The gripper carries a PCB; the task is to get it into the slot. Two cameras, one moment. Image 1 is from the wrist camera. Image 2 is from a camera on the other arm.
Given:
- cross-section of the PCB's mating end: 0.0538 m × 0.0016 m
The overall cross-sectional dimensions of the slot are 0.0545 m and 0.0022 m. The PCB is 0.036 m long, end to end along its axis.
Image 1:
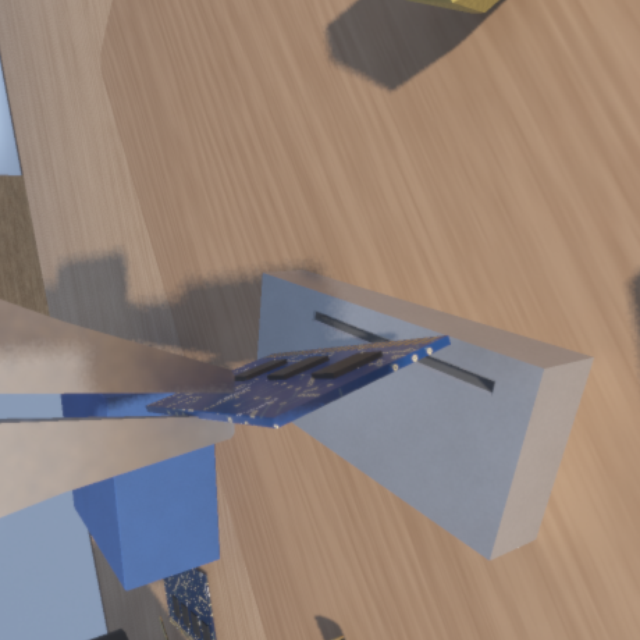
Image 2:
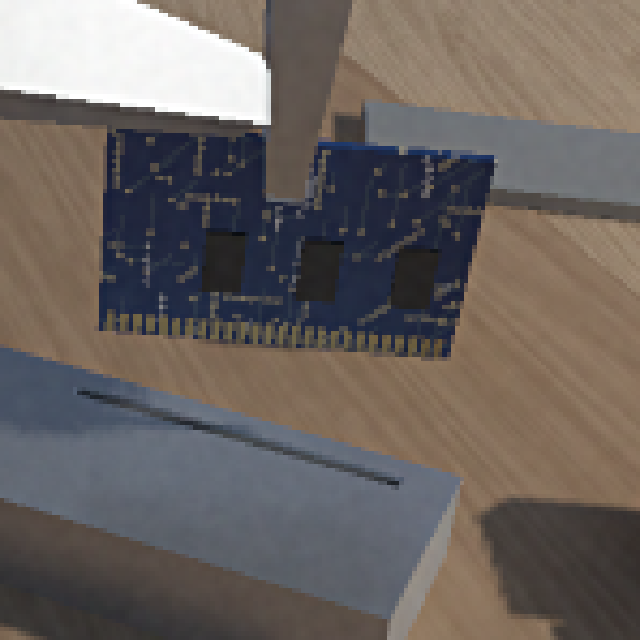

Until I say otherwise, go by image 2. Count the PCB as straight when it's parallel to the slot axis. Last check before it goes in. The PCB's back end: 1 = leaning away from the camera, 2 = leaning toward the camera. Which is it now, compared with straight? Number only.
2

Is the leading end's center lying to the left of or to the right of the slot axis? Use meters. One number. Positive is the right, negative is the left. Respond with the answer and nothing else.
0.0043

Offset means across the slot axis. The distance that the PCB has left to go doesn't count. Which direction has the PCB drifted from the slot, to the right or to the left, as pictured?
It has drifted to the right.

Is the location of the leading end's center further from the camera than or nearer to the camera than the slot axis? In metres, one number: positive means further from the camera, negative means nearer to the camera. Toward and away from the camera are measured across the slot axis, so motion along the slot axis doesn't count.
0.0011

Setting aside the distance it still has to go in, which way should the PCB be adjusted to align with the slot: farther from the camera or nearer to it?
Nearer

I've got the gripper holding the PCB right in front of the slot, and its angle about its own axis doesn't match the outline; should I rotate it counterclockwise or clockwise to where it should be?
Rotate it 21° clockwise.
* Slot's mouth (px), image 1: (387, 345)
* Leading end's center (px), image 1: (343, 349)
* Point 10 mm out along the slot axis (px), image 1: (353, 350)
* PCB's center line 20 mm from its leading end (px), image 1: (266, 383)
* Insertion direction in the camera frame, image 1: [0.88, -0.16, 0.45]
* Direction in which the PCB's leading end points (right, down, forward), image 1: [0.84, -0.35, 0.42]
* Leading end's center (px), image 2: (273, 342)
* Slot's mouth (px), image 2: (234, 434)
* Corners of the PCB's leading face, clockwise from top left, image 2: (103, 325), (442, 353), (443, 360), (102, 331)
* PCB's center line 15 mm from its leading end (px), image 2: (285, 263)
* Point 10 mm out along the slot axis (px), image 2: (241, 379)
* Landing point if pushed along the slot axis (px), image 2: (261, 434)
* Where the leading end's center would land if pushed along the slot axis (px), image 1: (401, 340)
